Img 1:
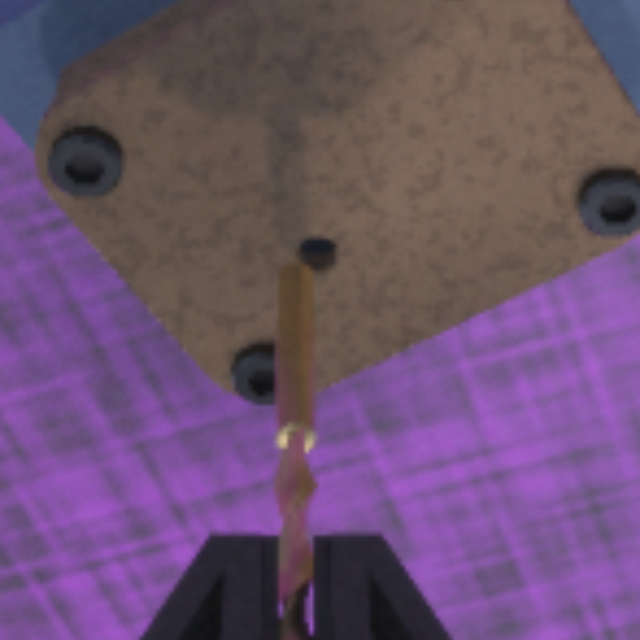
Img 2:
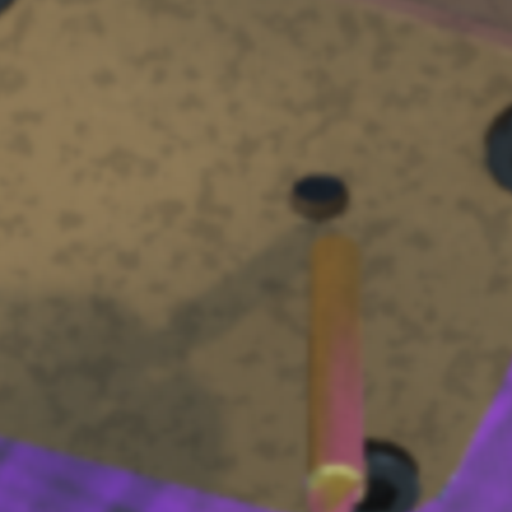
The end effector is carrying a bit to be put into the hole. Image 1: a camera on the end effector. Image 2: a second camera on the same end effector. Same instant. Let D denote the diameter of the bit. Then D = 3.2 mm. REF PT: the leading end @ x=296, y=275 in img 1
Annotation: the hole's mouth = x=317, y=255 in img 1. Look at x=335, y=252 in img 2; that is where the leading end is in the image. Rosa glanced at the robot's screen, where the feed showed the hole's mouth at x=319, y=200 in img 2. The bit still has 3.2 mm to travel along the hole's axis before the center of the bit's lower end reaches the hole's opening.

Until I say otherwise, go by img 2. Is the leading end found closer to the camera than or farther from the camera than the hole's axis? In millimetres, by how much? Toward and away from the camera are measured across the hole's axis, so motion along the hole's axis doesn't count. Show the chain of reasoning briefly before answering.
Img 2: leading end at x=335, y=252, hole at x=319, y=200
Img 1: leading end at x=296, y=275, hole at x=317, y=255
Let g be the gap along the axis, d the offset away from img 2's camera, and s the offset to the right in img 2
s ≈ 0.9 mm
In img 2 it looks 3.2 mm out along the axis: 0.56 g + 0.83 d = 3.2
In img 1 it looks 1.7 mm out along the axis: 0.6 g - 0.47 d + 0.64 s = 1.7
Solving: g = 3.2 mm, d = 1.7 mm
Answer: farther, 1.7 mm
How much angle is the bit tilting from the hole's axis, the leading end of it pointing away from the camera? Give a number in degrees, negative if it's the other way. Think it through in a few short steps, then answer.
If it were straight, the bit would be seen about 35° from end-on
It's seen about 36° from end-on
Its rear end leans 36 - 35 = 1° farther from the camera, so its leading end points closer to the camera
Answer: -1
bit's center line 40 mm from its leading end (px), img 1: x=296, y=628
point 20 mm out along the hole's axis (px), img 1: x=320, y=407
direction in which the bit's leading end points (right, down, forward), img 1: [0.00, -0.49, 0.87]
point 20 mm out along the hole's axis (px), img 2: x=325, y=402
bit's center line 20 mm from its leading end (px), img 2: x=335, y=469
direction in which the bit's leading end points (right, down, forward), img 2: [0.00, -0.49, 0.87]
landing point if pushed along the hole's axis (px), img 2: x=334, y=222
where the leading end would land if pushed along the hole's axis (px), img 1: x=296, y=252
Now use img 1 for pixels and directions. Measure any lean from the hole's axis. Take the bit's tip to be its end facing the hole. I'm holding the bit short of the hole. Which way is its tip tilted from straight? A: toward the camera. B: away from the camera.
B
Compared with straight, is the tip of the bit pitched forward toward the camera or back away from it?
The tip is pitched back away from the camera.
